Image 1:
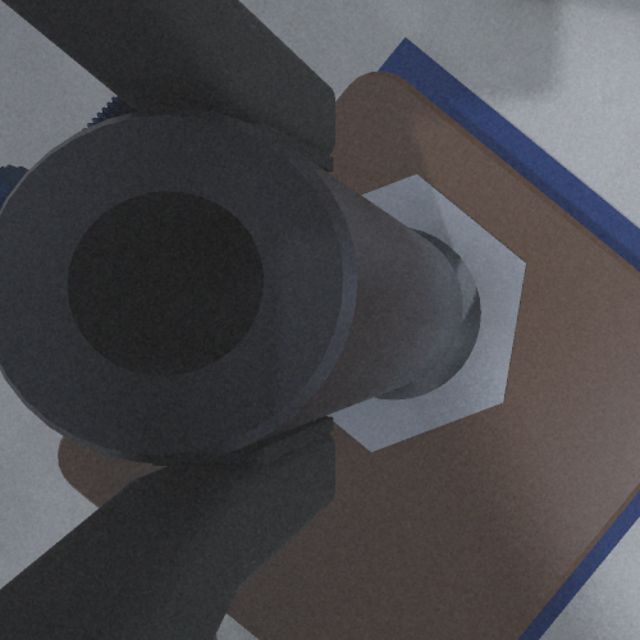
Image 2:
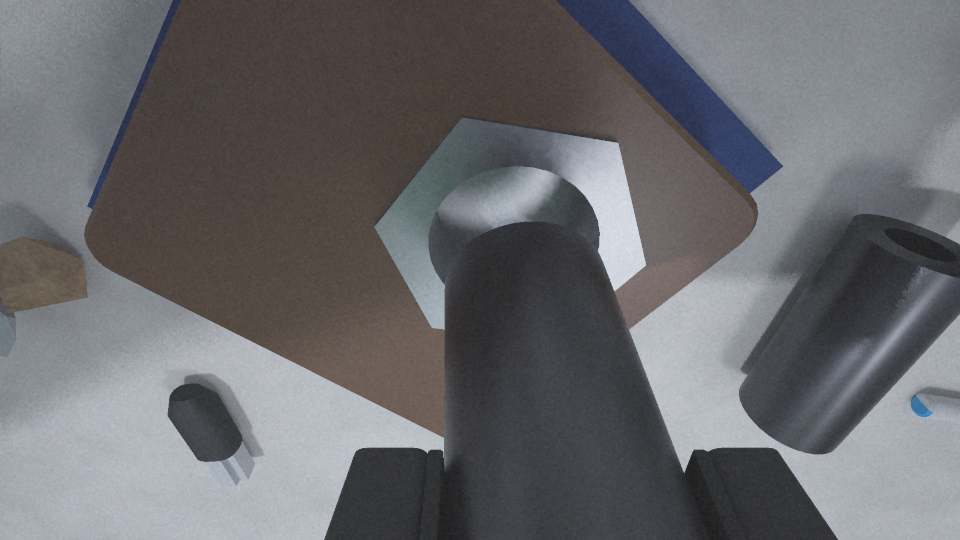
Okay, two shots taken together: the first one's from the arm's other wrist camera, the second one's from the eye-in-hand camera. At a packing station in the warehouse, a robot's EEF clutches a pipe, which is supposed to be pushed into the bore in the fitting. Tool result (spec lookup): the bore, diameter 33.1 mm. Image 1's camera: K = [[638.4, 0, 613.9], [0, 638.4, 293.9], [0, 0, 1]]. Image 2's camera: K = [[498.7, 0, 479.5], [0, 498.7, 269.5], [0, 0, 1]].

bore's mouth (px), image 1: (394, 313)
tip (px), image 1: (379, 307)
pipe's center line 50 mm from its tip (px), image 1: (234, 290)
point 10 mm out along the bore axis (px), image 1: (374, 314)
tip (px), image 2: (524, 287)
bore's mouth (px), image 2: (513, 246)
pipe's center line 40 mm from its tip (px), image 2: (566, 520)
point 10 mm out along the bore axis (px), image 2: (516, 276)
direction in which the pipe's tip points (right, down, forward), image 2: [-0.05, -0.64, 0.77]
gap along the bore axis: 11.5 mm
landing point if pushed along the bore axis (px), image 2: (520, 252)
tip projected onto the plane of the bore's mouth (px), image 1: (401, 305)
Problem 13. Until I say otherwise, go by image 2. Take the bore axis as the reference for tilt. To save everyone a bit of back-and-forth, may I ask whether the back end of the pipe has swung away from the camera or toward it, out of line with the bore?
Away
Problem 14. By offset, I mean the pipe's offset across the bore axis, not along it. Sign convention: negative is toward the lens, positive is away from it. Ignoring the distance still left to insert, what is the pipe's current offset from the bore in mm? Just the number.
1.6
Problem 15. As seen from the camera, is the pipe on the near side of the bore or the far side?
far
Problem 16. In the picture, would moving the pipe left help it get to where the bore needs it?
Yes
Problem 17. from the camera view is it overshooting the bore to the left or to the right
to the right
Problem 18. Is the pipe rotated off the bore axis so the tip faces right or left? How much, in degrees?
left, 2°
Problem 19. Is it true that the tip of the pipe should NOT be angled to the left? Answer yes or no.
yes
